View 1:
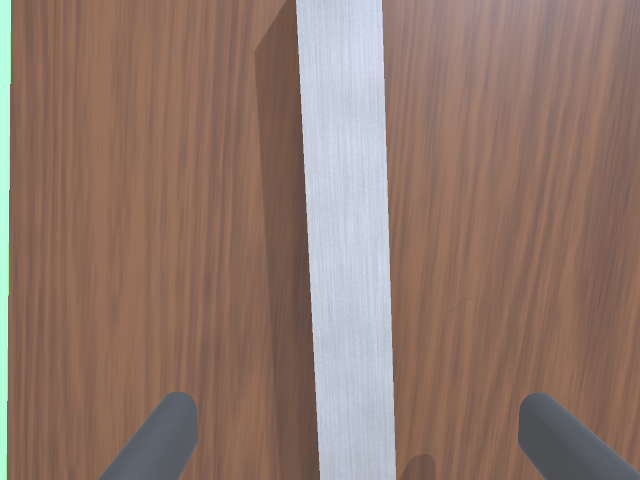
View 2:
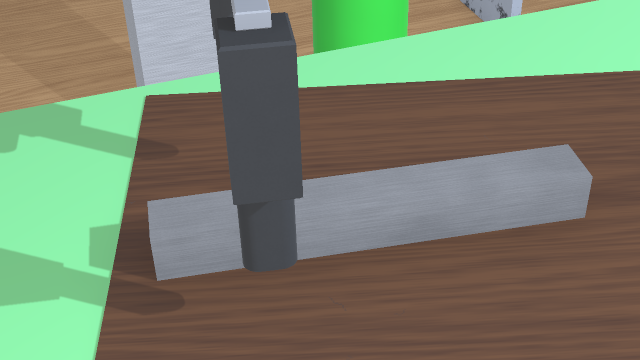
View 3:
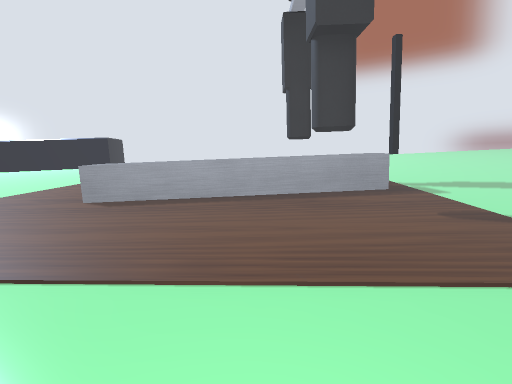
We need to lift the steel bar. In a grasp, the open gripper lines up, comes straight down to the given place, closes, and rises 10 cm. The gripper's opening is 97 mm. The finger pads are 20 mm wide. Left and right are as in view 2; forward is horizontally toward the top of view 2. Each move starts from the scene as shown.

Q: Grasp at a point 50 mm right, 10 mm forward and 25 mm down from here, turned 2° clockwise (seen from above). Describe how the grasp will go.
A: It's held firmly, and lifts cleanly.

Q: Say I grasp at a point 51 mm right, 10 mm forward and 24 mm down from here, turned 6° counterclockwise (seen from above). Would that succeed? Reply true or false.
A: true

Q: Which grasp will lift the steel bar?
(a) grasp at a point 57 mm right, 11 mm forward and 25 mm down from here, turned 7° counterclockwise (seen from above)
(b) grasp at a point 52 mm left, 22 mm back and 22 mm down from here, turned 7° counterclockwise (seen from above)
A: (a)

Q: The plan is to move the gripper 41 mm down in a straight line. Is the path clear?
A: No

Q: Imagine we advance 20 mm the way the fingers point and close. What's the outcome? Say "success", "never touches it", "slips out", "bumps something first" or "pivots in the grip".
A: pivots in the grip

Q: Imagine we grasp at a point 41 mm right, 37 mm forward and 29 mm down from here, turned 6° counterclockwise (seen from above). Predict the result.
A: It's held firmly, and lifts cleanly.
